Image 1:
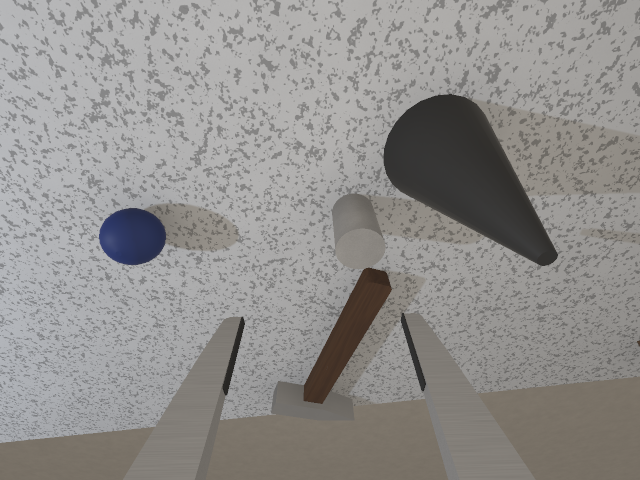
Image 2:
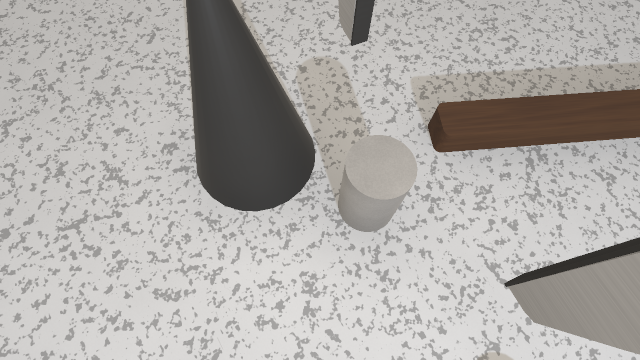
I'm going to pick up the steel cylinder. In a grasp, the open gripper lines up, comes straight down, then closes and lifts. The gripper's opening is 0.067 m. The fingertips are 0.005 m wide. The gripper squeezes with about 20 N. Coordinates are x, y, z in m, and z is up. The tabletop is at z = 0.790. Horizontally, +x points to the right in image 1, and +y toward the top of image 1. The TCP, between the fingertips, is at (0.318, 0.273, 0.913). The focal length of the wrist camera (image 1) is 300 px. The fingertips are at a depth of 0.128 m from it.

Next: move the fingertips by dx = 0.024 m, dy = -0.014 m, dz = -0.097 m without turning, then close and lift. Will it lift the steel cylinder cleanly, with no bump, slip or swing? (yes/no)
yes

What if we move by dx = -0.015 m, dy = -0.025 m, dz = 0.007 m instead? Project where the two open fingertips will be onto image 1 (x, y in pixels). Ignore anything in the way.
(214, 370) and (362, 367)

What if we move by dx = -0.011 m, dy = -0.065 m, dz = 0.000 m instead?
(241, 400) and (363, 398)

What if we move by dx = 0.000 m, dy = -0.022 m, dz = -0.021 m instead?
(258, 316) and (385, 314)

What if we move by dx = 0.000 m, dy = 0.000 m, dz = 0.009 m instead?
(239, 337) and (406, 334)
